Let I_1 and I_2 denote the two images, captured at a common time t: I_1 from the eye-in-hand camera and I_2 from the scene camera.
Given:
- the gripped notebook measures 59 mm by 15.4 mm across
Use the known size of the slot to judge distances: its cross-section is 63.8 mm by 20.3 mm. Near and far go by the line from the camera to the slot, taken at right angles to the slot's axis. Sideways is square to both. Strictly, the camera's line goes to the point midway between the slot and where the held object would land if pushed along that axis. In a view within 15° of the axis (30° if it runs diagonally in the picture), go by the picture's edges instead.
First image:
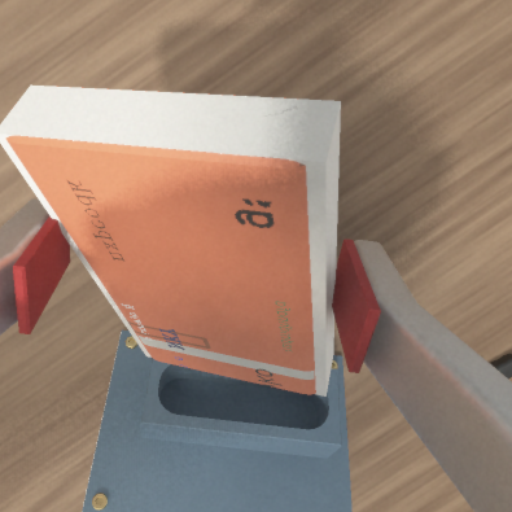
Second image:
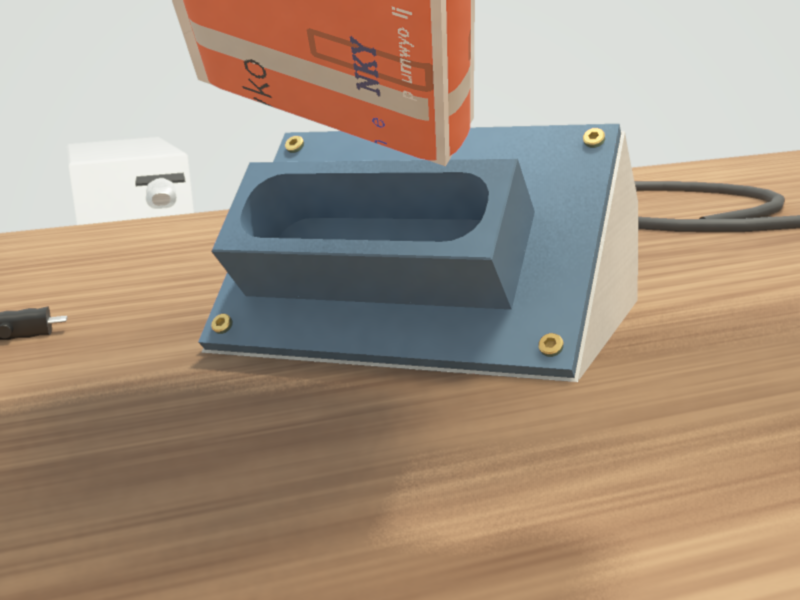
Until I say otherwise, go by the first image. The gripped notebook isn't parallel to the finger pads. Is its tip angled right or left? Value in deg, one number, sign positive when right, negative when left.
15
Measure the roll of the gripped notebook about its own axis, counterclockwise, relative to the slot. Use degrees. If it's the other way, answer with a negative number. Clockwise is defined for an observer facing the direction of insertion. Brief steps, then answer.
Across its tip, its midline runs from (152, 337) to (328, 374)
Matched to the slot, that would run from (147, 354) to (329, 356)
So it's rolled about 12° clockwise
Answer: -12
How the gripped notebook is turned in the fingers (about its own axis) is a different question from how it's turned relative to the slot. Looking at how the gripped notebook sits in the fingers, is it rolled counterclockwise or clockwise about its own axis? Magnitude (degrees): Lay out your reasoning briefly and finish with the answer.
Across its tip, its midline runs from (152, 337) to (328, 374)
Square in the fingers, that would run from (147, 354) to (329, 356)
So it's rolled about 12° clockwise
Answer: clockwise, 12°
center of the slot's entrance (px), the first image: (244, 394)
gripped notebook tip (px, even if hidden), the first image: (235, 355)
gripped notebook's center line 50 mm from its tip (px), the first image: (205, 268)
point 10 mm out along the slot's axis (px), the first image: (248, 385)
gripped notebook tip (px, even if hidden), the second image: (334, 99)
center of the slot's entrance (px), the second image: (359, 205)
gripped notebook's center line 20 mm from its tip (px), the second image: (322, 26)
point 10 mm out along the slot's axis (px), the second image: (344, 178)
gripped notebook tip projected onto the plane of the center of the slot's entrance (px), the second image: (388, 205)
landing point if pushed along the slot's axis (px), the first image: (224, 392)
